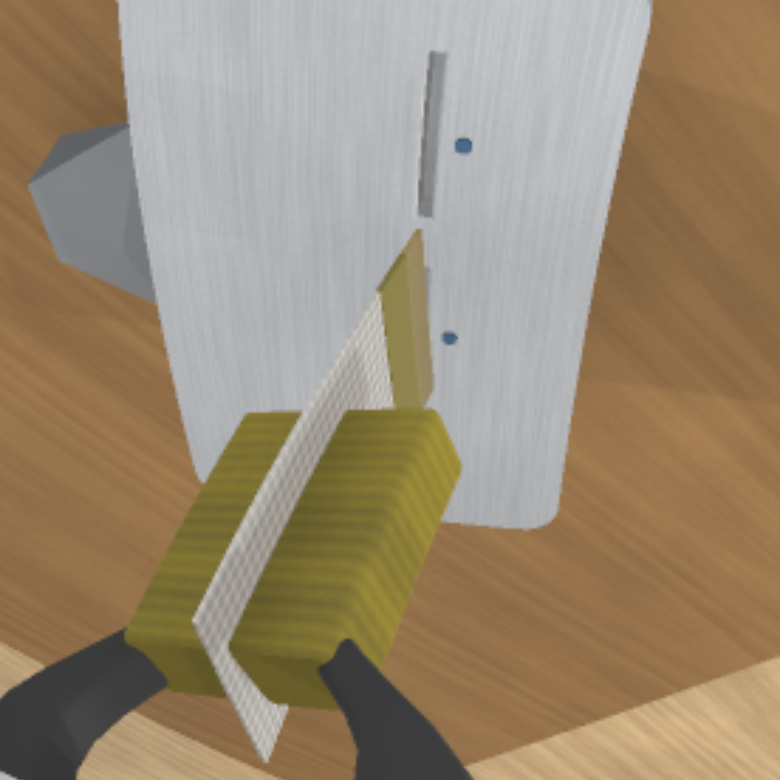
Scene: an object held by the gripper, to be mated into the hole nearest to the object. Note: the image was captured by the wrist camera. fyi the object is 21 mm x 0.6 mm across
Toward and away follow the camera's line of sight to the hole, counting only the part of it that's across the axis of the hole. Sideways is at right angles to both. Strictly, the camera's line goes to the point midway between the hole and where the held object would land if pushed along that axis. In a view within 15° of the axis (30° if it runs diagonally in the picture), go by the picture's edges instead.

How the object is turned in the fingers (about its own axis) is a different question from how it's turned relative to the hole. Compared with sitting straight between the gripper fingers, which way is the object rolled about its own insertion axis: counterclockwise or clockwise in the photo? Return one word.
clockwise
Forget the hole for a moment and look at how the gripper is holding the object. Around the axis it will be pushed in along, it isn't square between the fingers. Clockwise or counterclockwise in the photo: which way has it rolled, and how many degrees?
clockwise, 16 degrees
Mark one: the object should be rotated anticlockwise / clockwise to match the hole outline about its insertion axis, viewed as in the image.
clockwise
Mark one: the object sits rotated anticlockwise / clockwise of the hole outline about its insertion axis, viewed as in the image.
anticlockwise
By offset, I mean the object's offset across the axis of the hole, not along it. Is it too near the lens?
No
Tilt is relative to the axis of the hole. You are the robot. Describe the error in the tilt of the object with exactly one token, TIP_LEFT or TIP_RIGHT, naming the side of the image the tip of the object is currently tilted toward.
TIP_RIGHT
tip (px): (425, 312)
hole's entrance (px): (428, 140)
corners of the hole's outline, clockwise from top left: (428, 52), (444, 55), (431, 219), (416, 217)
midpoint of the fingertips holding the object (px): (351, 439)
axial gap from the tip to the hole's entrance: 16.6 mm
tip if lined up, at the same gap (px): (396, 240)
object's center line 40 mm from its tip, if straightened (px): (362, 661)
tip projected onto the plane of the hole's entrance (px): (451, 210)
